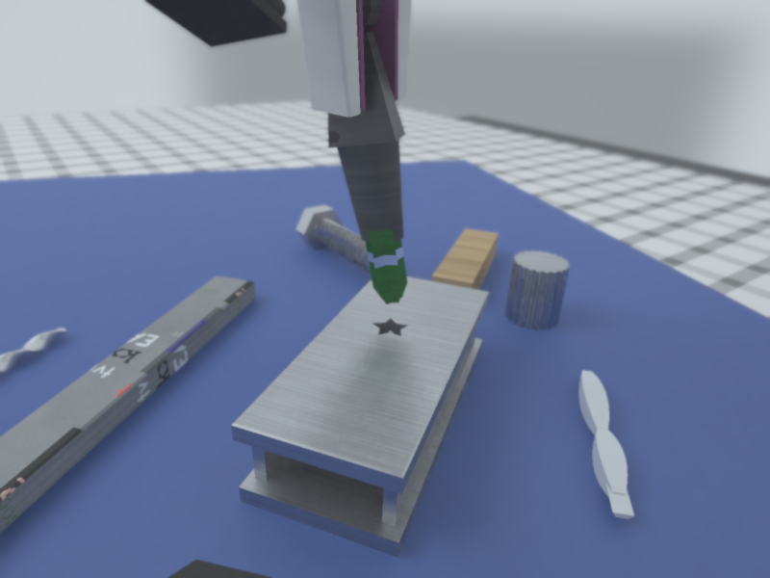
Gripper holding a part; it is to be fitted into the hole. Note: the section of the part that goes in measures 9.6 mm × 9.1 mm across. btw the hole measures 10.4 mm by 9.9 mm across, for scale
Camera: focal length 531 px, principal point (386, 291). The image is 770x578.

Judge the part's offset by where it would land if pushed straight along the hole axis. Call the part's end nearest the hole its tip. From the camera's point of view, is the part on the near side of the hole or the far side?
The far side.
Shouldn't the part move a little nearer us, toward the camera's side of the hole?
Yes
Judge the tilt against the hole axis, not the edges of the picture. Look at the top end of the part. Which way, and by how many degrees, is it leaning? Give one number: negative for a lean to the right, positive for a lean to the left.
+10°
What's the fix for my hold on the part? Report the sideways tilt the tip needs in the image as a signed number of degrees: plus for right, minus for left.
-10°
